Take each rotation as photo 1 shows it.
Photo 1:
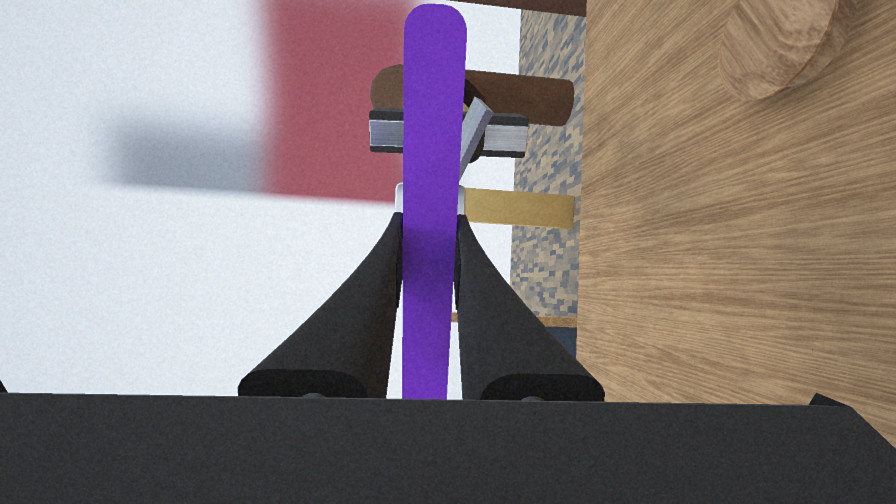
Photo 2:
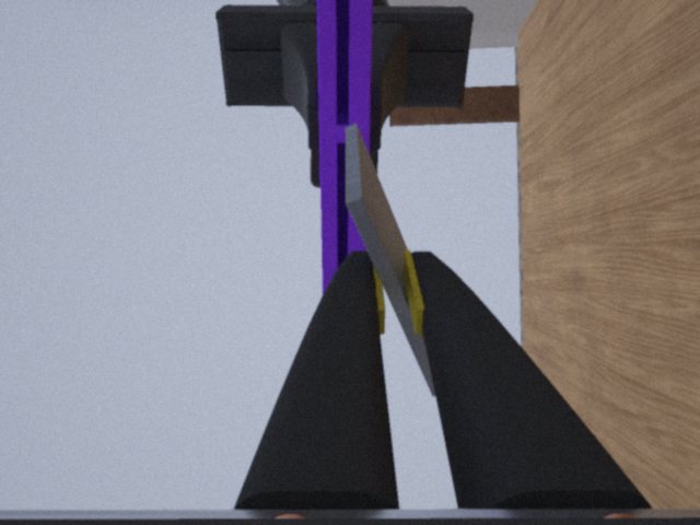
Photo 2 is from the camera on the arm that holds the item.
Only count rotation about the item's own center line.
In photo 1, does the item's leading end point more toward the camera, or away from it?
Toward
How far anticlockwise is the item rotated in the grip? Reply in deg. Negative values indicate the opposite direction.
-23
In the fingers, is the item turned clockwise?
Yes
